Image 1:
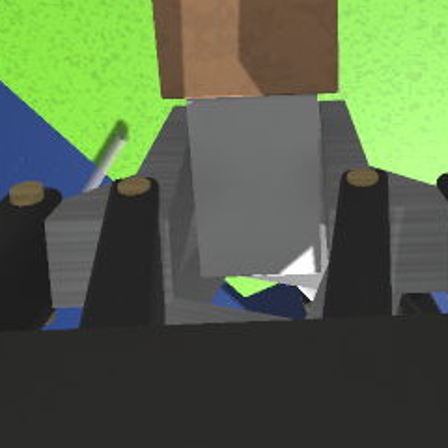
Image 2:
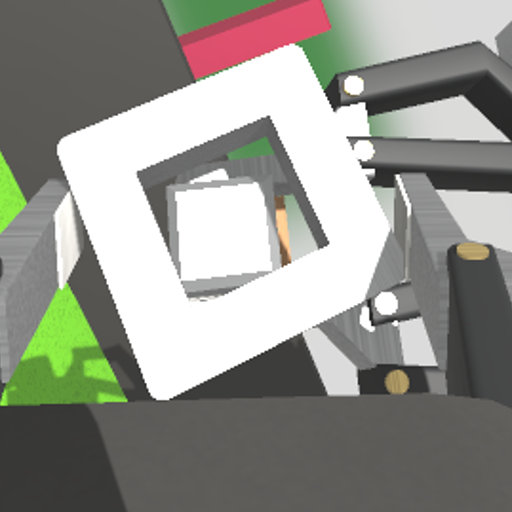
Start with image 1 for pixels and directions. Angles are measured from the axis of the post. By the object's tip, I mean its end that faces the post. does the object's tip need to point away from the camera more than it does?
no
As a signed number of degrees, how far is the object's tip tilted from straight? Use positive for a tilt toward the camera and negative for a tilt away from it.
-2°
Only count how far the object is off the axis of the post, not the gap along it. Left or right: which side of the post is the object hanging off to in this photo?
left
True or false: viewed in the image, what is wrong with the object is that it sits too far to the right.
False
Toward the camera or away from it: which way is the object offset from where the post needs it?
Toward
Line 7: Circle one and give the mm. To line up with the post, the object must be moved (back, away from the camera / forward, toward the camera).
Back, away from the camera, 1.9 mm
